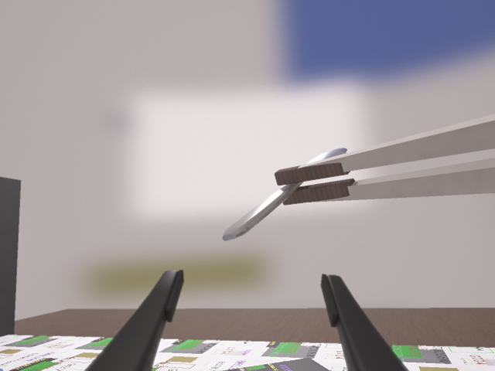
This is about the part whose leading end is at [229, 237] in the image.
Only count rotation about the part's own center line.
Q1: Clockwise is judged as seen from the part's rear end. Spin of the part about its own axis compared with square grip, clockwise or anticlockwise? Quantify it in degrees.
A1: 9 deg clockwise
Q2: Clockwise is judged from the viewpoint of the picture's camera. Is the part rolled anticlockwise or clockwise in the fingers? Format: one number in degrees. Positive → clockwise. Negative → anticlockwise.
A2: -9
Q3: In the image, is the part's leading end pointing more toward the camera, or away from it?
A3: toward
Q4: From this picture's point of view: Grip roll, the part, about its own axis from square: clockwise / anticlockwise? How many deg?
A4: 9 deg anticlockwise
